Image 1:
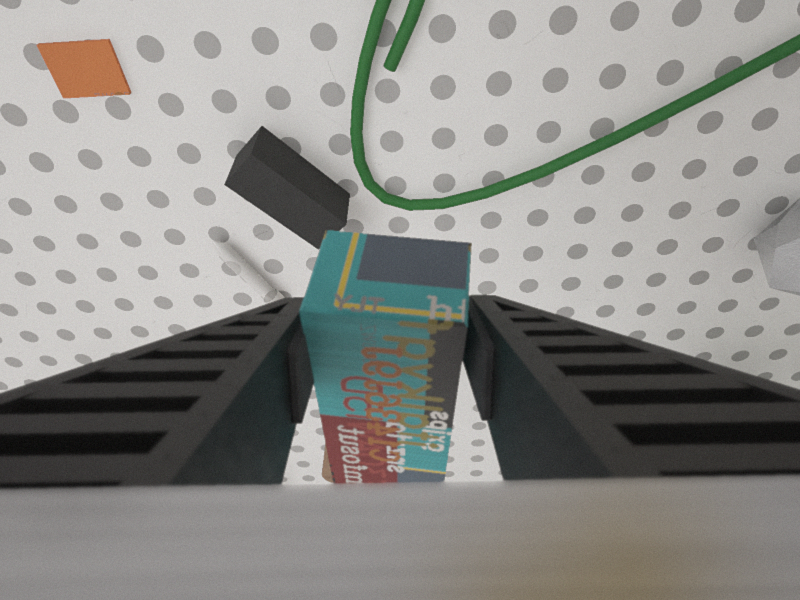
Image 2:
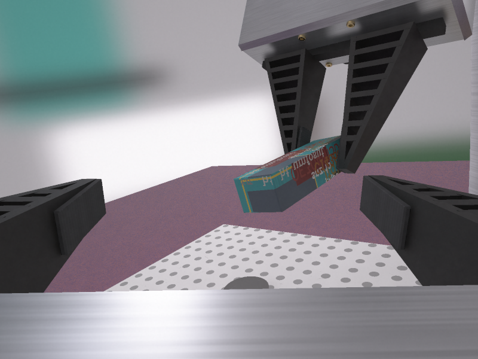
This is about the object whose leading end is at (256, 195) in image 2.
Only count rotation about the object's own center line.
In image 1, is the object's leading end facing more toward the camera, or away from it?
away

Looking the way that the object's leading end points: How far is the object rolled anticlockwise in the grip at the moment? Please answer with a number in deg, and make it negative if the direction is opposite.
-8.2

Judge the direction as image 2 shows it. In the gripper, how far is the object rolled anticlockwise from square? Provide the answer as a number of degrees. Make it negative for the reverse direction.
8.2

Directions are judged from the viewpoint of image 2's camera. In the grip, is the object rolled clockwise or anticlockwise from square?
anticlockwise

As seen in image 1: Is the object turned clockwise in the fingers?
yes
